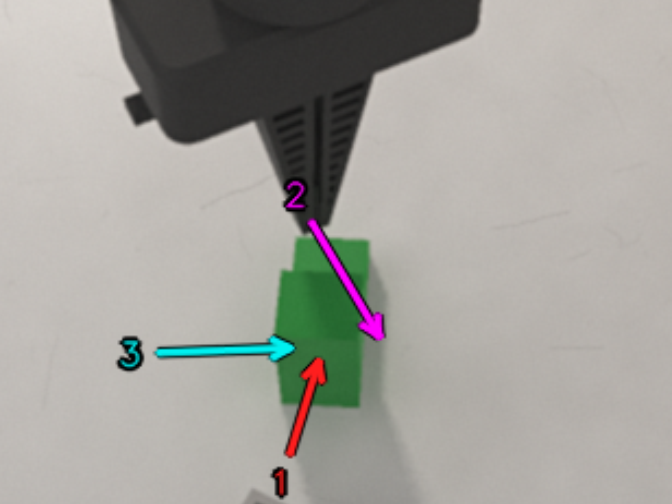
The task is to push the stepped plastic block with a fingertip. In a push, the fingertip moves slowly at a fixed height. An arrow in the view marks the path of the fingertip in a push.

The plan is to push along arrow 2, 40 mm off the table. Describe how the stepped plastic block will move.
It slides, and turns clockwise by about 35° (seen from above).
